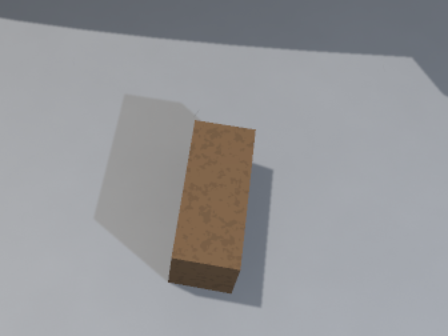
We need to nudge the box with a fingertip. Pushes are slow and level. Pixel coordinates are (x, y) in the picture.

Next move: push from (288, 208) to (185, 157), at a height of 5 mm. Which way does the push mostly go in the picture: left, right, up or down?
left

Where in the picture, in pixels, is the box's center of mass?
(212, 204)

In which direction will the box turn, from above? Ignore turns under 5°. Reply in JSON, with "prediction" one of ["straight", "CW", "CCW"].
{"prediction": "CCW"}
